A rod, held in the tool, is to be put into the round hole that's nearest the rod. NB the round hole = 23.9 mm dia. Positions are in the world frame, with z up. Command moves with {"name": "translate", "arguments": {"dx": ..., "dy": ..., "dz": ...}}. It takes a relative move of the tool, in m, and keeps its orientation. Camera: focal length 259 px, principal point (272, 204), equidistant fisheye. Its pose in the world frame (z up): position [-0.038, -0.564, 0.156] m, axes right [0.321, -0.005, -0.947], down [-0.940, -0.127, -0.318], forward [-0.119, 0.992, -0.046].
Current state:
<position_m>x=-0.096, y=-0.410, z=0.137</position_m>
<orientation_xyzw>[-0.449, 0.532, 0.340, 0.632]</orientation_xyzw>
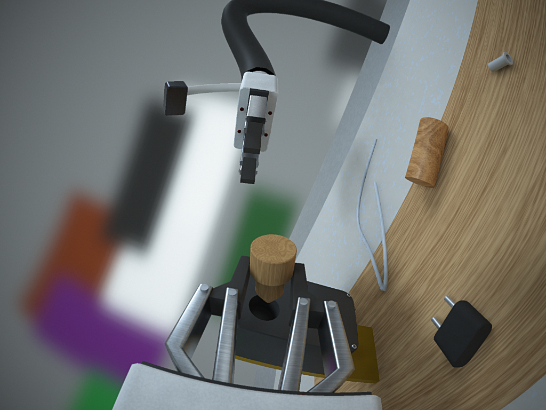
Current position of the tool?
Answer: x=-0.096, y=-0.410, z=0.137

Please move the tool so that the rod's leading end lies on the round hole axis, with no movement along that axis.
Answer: {"name": "translate", "arguments": {"dx": 0.001, "dy": 0.003, "dz": -0.001}}
